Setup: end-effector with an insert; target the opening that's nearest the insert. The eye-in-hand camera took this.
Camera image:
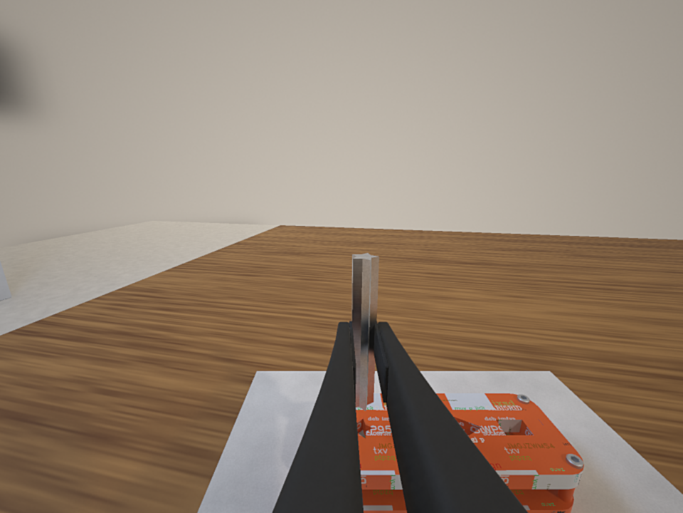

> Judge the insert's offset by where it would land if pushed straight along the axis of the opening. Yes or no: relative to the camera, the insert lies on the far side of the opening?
No
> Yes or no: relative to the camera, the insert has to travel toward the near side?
No
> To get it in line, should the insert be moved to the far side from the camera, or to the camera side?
To the far side from the camera, 1.2 mm.
